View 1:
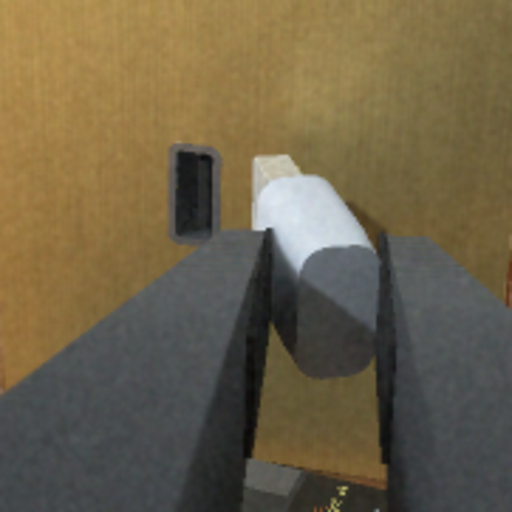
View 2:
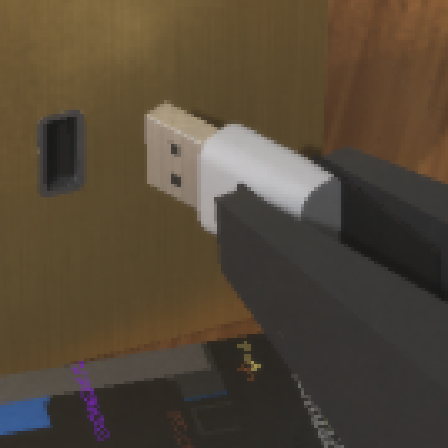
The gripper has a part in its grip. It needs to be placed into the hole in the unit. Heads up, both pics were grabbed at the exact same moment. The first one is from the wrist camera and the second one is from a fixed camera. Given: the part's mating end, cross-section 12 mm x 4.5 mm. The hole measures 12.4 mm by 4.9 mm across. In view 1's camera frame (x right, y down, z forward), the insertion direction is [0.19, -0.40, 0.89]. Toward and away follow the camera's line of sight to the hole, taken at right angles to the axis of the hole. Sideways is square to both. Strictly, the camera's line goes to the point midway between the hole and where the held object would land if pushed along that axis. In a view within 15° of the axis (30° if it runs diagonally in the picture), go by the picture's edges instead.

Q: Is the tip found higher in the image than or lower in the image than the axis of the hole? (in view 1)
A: higher
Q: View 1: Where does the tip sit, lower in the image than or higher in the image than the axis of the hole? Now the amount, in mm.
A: 4 mm higher
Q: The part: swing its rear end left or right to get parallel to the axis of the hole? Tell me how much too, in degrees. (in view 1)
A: 26° left
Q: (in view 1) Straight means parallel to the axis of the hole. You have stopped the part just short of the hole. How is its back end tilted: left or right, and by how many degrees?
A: Right, 26°
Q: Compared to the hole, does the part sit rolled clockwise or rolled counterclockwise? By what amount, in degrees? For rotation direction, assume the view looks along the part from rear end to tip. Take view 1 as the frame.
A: 0°
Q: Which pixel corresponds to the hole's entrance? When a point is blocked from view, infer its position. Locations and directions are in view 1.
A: (194,196)
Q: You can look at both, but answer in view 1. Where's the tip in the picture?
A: (269,200)
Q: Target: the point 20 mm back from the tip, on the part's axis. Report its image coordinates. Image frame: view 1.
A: (311,268)
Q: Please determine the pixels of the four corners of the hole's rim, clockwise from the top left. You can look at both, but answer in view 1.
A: (176,150), (213,154), (211,240), (176,236)
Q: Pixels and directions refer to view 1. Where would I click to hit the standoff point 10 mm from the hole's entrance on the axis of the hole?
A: (172,227)
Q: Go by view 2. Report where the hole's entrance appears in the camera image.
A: (61,153)
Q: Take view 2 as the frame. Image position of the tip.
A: (155,142)
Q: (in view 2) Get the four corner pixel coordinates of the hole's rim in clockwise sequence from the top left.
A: (44,122), (76,115), (78,184), (46,191)
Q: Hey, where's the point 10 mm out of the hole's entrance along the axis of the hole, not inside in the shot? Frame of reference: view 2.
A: (85,194)
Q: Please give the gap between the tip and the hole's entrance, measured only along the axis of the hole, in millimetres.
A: 7
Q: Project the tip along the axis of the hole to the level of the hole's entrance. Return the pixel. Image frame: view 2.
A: (137,112)
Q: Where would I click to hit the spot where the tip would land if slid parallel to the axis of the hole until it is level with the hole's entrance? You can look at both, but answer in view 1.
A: (282,177)
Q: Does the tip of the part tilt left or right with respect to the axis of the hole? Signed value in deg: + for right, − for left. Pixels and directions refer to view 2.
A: -25
